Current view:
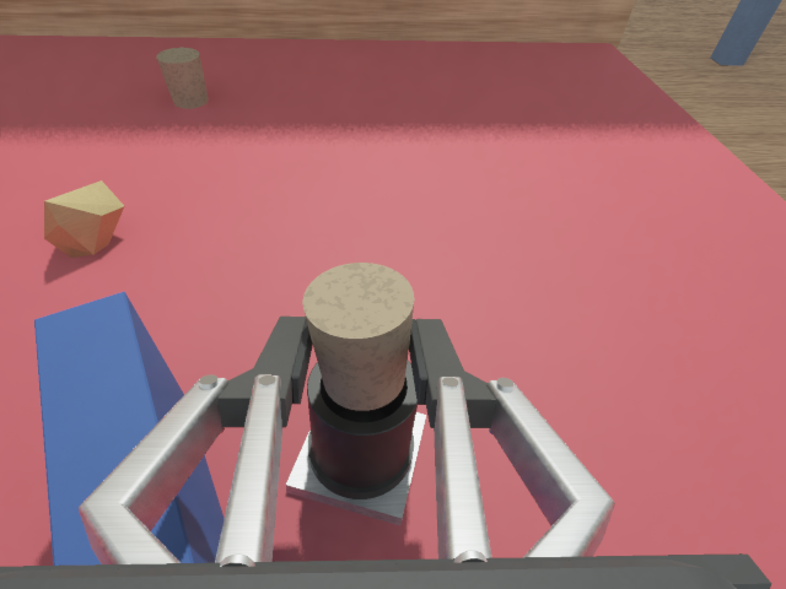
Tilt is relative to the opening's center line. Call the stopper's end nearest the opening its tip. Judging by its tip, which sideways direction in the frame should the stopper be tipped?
Left
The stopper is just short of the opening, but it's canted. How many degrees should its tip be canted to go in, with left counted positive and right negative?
+4°
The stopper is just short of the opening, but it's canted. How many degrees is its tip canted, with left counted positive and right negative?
-4°
